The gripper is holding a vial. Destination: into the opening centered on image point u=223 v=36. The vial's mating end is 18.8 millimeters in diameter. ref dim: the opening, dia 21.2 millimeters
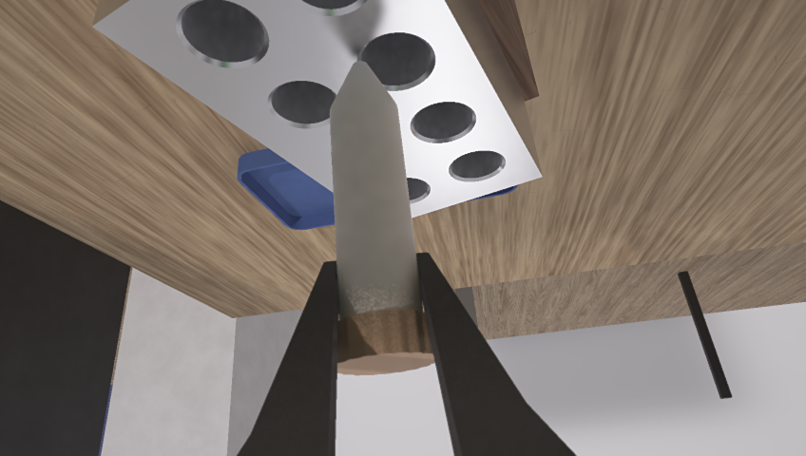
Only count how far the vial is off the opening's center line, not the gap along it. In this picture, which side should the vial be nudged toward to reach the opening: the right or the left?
It should be nudged toward the left.

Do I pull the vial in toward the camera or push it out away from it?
Pull it in toward the camera, 3.6 mm.

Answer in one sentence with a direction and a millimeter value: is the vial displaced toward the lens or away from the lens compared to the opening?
It is displaced 3.6 mm away from the lens.

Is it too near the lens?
No
